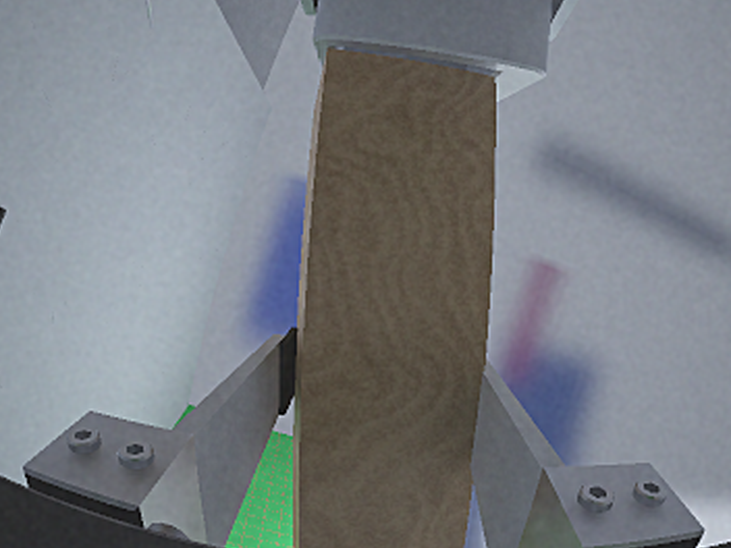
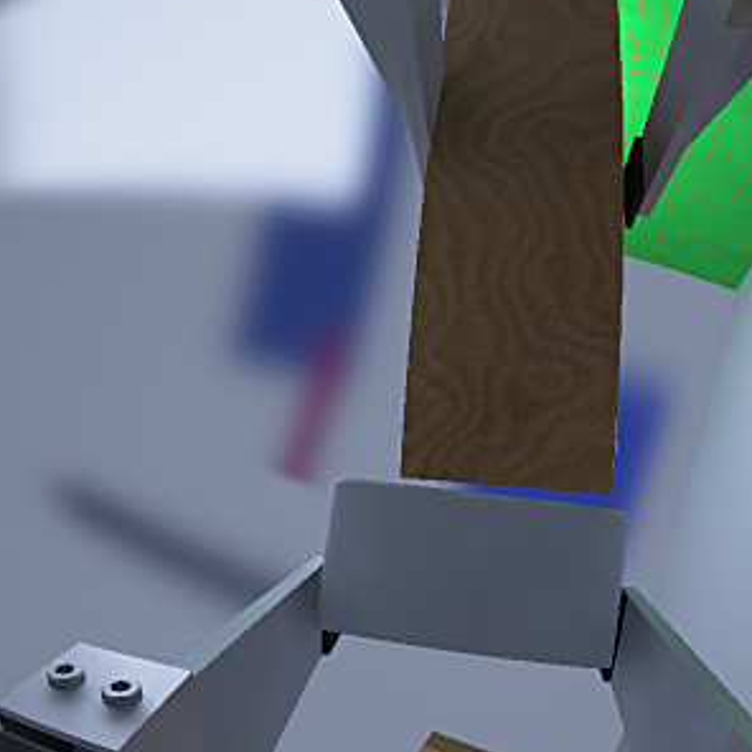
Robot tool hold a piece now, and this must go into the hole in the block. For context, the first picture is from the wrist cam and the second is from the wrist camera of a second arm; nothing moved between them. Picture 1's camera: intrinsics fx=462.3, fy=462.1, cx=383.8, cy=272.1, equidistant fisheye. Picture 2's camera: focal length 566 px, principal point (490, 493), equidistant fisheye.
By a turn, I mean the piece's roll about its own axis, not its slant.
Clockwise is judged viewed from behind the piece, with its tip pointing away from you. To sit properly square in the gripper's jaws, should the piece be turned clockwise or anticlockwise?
anticlockwise
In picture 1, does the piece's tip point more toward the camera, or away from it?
away
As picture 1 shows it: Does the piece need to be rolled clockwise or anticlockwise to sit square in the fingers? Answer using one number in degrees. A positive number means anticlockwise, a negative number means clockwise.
12
